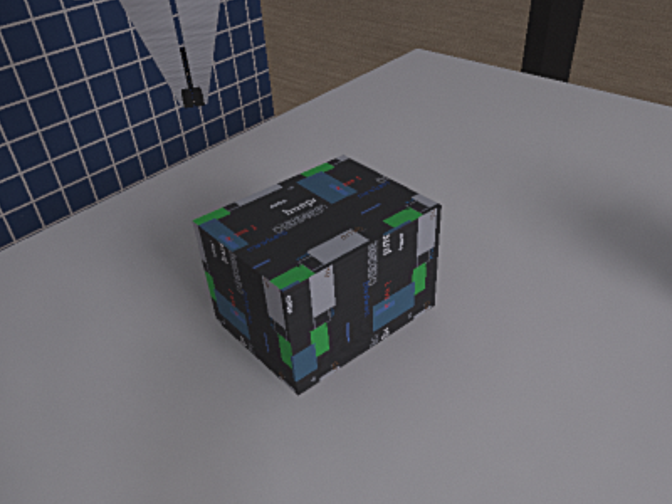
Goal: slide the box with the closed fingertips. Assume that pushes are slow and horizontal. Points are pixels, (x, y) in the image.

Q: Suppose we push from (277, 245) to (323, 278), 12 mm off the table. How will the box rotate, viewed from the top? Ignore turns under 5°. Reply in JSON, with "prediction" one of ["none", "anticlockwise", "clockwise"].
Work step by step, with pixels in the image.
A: In the image, it goes mostly right.
The center of mass is at (322, 266). Projected to the push's height, it's at (325, 298).
The push's line passes above the center of mass.
Pushing right, above the center of mass, turns it clockwise.
Answer: {"prediction": "clockwise"}
